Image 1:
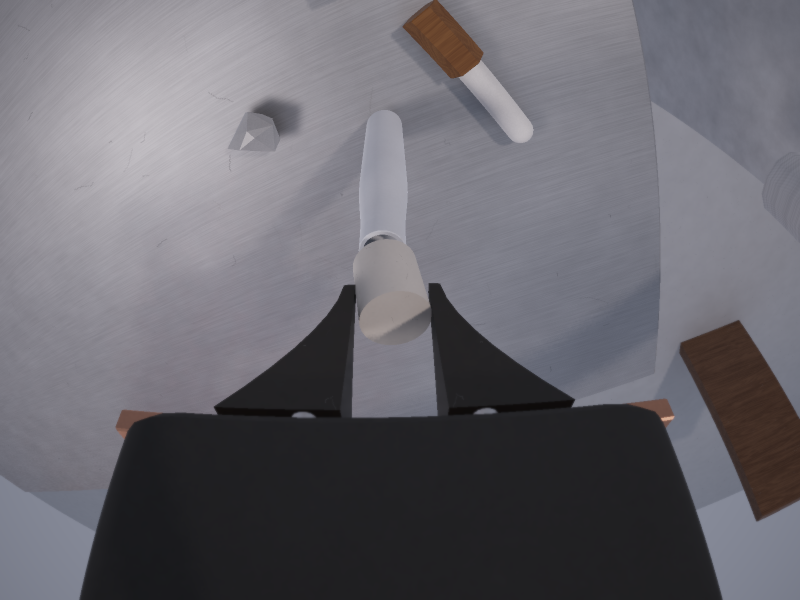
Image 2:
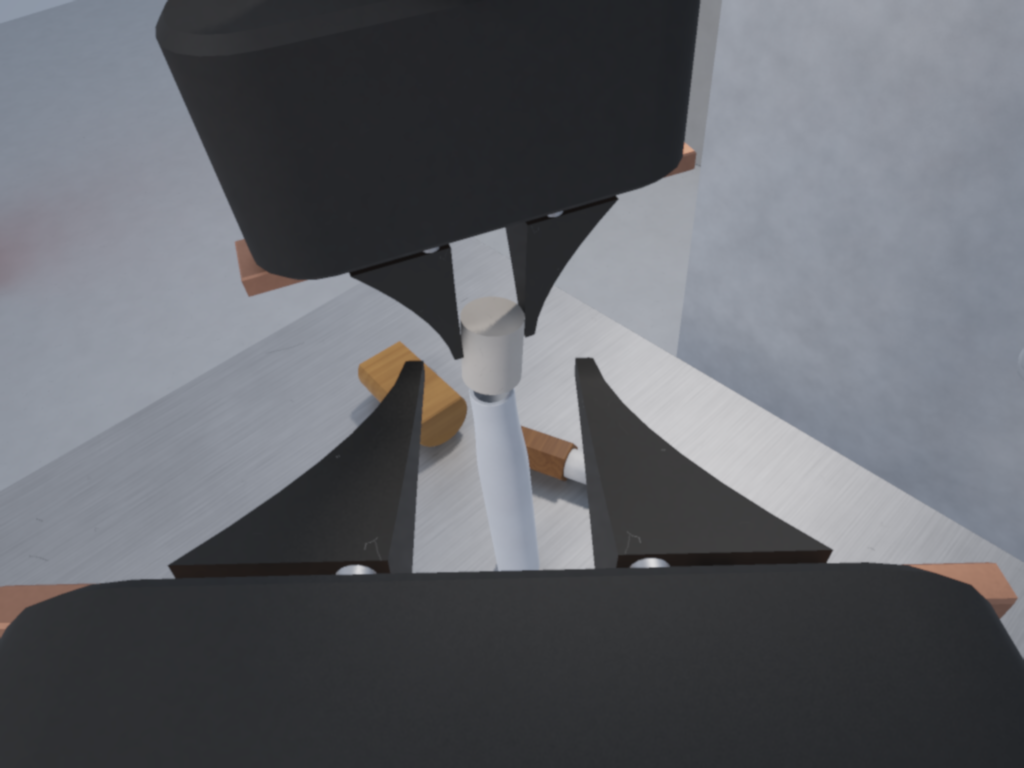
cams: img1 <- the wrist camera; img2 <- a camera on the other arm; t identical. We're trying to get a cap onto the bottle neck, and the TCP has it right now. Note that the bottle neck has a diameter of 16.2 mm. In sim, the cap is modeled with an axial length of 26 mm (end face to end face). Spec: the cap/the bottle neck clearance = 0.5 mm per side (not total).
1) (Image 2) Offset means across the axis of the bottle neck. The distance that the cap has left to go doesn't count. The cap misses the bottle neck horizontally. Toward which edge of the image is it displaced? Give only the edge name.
right

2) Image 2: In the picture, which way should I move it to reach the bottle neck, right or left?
left

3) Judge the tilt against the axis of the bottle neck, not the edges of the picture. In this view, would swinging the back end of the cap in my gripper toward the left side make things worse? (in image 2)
No

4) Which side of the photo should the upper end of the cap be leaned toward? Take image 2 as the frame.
The left.

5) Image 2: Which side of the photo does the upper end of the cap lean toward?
The right.

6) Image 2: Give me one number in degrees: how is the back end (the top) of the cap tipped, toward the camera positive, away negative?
-2°

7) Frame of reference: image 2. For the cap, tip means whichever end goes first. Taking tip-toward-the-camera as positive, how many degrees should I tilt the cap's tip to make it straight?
-2 degrees
